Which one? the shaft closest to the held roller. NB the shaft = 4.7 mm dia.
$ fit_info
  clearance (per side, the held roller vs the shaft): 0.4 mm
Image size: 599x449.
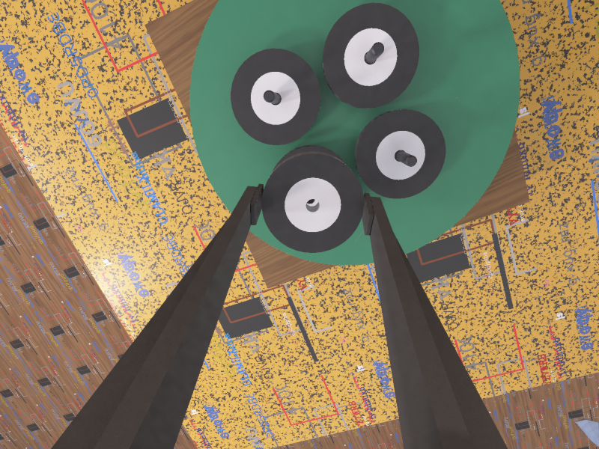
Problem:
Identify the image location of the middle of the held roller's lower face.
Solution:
[312, 200]
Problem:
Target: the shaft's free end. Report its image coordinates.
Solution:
[309, 199]
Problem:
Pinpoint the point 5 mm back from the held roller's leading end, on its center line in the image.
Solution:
[312, 202]
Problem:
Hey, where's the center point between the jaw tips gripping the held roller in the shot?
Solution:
[312, 198]
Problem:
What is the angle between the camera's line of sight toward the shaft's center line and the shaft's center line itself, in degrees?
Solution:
14°
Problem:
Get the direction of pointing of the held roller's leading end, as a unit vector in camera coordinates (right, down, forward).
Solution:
[0.00, -0.31, 0.95]
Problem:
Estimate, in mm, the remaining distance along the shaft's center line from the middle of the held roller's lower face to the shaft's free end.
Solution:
Can't tell exactly when looking along the axis: roughly 0 to 6 mm. A side view would settle it.
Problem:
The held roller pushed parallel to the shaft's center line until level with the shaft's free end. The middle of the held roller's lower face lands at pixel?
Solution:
[312, 199]
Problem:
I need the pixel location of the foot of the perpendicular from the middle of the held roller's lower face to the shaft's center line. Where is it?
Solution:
[309, 199]
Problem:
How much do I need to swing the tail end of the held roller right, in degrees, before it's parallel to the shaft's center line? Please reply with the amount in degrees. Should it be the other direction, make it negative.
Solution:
-3
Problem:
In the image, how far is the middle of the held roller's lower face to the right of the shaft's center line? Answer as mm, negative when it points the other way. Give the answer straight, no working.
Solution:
+1
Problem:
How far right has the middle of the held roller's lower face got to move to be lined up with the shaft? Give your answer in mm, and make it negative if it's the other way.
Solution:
-1
